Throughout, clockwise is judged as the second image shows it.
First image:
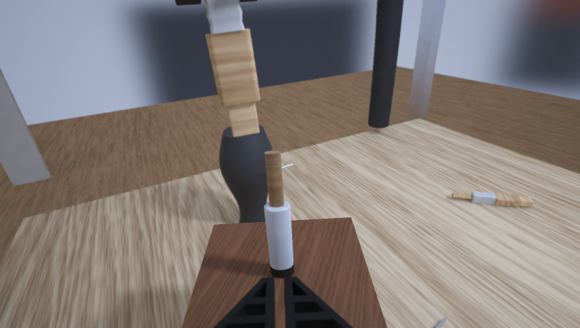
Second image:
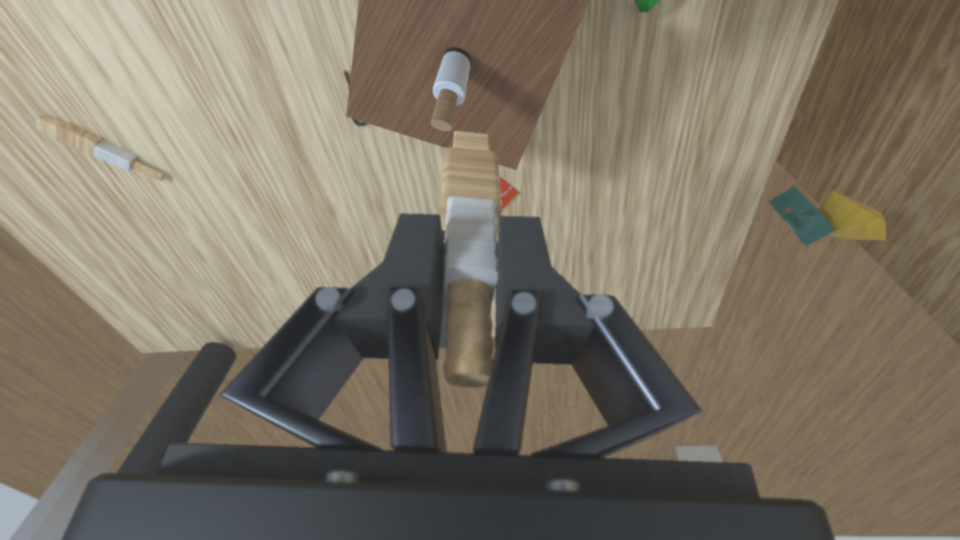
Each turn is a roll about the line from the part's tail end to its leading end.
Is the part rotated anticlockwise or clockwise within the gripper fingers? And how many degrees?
7° clockwise
